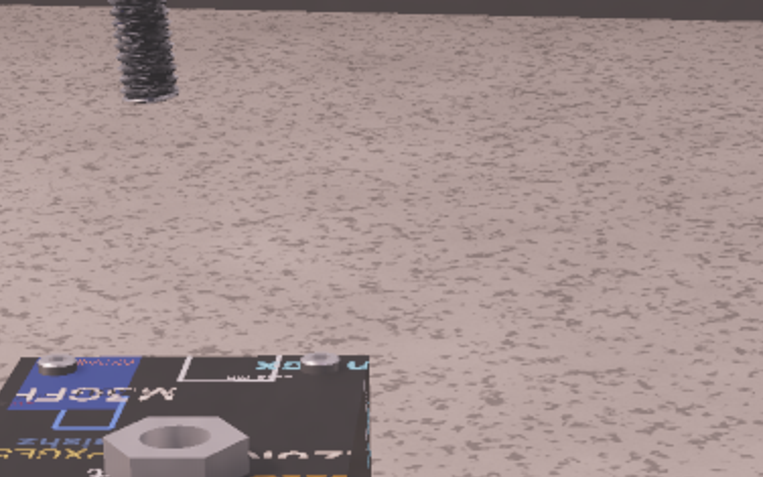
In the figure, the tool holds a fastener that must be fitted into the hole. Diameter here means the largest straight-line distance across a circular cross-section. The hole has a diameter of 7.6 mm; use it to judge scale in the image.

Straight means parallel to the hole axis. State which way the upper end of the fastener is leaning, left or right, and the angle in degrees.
Left, 5 degrees

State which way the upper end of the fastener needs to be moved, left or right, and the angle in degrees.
Right, 5 degrees

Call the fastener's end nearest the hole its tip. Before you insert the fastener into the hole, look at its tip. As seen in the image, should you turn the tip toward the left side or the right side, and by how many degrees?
The left side, 5 degrees

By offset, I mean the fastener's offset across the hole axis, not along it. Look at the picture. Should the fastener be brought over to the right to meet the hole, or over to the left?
right

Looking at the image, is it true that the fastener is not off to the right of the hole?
Yes

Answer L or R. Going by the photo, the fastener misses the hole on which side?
L
